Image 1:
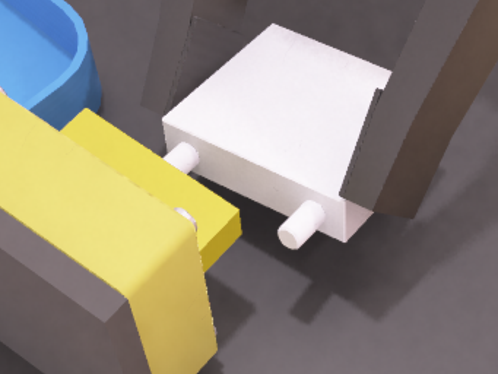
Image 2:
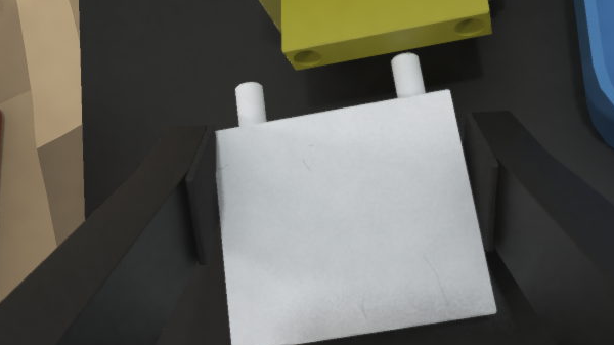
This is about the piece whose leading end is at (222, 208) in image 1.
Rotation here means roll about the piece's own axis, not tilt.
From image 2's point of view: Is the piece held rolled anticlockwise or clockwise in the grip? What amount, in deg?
6° anticlockwise

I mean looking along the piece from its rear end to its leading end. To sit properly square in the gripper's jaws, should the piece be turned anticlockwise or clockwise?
Clockwise

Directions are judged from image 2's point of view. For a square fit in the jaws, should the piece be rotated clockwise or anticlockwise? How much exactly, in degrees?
6° clockwise
